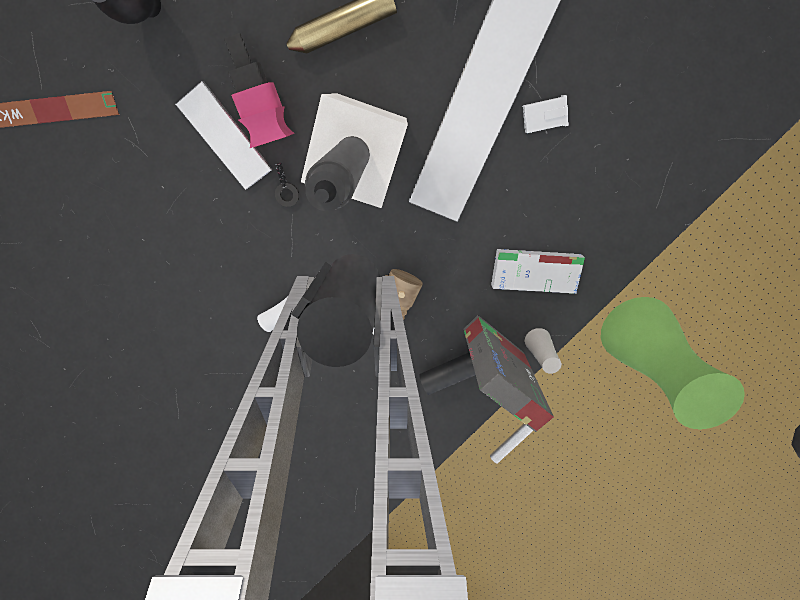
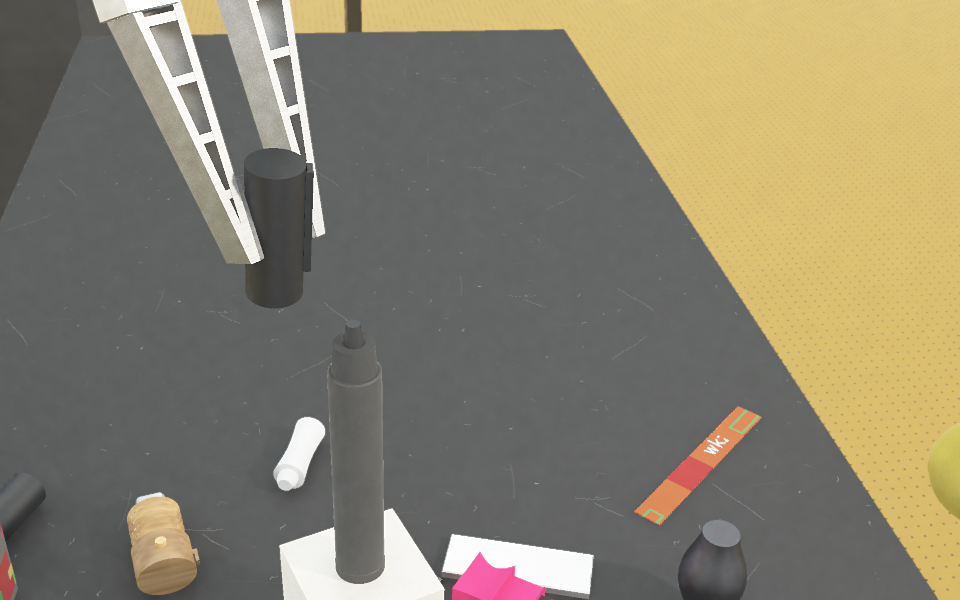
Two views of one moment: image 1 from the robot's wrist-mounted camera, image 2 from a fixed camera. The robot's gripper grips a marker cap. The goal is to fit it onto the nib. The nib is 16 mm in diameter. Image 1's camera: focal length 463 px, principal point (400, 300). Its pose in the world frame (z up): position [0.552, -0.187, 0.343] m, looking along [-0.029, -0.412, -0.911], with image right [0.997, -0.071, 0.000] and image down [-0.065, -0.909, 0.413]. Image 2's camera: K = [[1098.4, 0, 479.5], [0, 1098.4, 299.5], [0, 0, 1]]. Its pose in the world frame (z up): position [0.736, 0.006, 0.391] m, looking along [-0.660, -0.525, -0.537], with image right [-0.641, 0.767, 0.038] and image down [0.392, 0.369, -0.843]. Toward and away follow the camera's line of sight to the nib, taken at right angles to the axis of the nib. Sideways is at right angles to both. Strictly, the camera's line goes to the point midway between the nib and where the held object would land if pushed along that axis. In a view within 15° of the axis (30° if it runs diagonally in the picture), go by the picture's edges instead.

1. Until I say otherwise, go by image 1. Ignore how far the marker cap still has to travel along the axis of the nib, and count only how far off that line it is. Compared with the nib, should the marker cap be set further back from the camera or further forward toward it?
Further forward

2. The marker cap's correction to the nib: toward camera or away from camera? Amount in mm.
Toward camera, 23.2 mm.

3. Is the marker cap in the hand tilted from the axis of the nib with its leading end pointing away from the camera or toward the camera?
away

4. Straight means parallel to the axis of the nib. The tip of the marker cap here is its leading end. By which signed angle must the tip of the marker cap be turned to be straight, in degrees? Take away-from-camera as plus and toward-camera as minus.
-5.8°

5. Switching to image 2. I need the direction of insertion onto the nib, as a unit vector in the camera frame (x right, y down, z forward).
[-0.04, 0.84, 0.54]

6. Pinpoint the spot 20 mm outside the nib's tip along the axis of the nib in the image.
(351, 273)

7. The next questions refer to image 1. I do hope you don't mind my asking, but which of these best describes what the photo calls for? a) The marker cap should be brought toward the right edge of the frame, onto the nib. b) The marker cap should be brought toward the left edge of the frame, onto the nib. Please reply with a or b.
b

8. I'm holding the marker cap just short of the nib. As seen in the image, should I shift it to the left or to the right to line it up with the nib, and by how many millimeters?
To the left, 21.5 mm

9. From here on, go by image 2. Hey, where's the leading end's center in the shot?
(274, 291)

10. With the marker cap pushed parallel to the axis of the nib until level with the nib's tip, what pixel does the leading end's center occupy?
(274, 299)

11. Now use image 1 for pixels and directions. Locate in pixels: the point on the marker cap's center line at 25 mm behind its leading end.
(345, 301)

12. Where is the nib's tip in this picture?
(321, 195)

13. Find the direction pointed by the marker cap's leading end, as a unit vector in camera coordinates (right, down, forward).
[0.00, -0.31, 0.95]

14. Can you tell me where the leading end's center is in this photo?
(353, 280)

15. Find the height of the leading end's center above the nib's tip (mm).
3.1 mm

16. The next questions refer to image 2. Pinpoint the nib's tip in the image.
(353, 323)

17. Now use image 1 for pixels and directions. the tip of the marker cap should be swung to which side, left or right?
left

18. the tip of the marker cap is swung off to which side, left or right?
right

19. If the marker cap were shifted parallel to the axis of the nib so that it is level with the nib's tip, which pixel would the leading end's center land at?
(354, 277)

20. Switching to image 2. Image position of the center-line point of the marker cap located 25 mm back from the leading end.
(274, 231)

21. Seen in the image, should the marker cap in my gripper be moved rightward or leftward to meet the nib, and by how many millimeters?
Rightward, 26.0 mm

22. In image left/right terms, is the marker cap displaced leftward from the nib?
Yes
